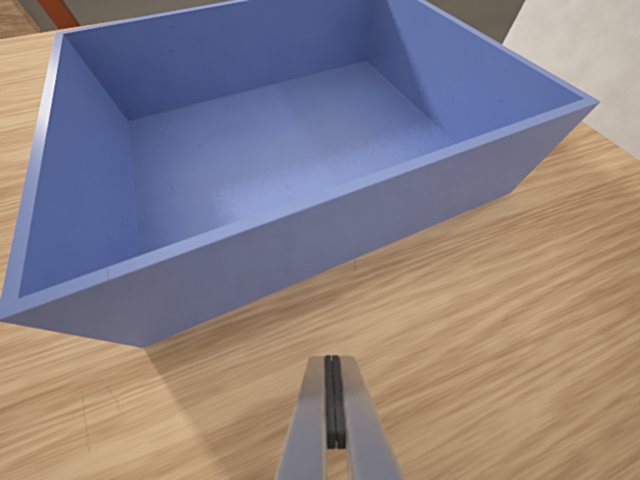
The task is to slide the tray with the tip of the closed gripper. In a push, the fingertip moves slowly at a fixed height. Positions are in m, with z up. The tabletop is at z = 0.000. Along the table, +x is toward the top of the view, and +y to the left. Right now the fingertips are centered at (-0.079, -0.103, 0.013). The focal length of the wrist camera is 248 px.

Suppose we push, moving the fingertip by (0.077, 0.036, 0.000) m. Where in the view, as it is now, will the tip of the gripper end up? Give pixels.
(259, 196)

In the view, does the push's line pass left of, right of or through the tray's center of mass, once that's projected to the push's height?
Left of it

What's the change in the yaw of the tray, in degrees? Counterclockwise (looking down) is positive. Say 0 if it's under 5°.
-12

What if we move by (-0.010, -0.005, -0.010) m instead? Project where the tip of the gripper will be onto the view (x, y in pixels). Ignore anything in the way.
(343, 391)

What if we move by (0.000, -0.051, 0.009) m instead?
(489, 358)
